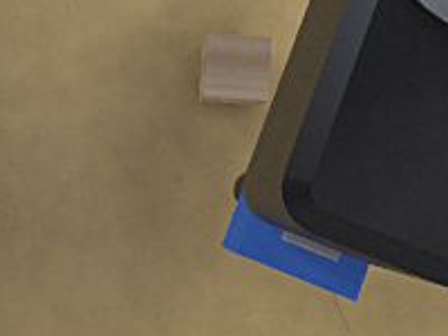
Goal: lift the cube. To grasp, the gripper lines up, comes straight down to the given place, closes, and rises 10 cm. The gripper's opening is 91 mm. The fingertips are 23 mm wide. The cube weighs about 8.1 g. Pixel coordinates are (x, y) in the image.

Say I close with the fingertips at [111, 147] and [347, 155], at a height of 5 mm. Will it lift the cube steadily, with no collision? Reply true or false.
false
